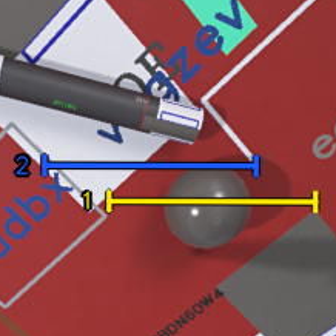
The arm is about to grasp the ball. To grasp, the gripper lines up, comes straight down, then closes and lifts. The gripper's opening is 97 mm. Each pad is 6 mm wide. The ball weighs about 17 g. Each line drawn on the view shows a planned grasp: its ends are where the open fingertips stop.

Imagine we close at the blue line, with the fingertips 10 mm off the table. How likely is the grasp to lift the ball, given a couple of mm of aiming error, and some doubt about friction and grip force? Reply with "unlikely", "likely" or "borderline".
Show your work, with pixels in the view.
Open fingertips: [44, 165] and [256, 166]
Way in: clear.
The fingers overlap it by 23 mm from their tips.
They only catch its edge, so the first finger pushes it aside.
Answer: unlikely
